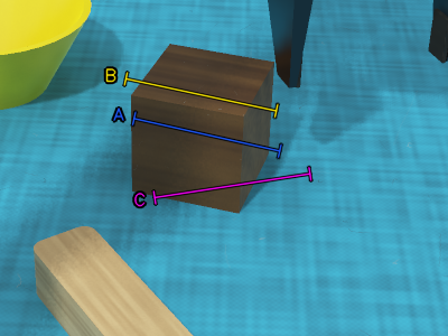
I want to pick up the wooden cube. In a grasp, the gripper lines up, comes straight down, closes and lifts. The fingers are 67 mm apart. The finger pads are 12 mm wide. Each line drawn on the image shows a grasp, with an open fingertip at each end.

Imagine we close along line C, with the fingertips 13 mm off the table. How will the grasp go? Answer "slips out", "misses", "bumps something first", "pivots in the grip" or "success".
slips out
